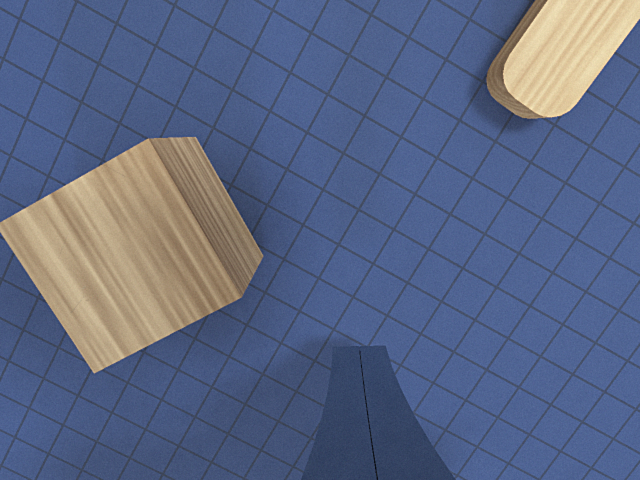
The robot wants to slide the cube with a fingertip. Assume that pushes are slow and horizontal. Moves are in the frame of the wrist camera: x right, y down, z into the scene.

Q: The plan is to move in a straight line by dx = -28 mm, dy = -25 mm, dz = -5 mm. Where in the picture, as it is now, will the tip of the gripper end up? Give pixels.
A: [232, 252]

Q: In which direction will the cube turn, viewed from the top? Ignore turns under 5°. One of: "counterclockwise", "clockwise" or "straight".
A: counterclockwise

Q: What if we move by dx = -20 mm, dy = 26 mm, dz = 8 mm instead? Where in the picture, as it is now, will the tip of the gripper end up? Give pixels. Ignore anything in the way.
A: [277, 459]

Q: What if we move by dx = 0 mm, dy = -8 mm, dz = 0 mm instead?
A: [359, 326]
